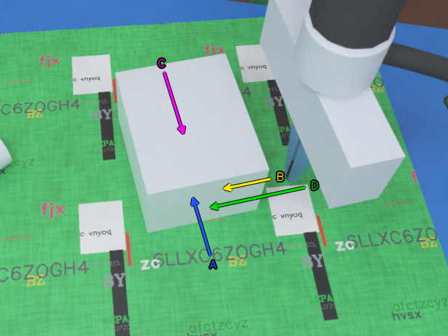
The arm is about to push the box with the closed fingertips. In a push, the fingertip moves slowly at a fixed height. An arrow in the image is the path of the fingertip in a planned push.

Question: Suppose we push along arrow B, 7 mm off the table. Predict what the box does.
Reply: It slides, and turns clockwise by about 10° (seen from above).
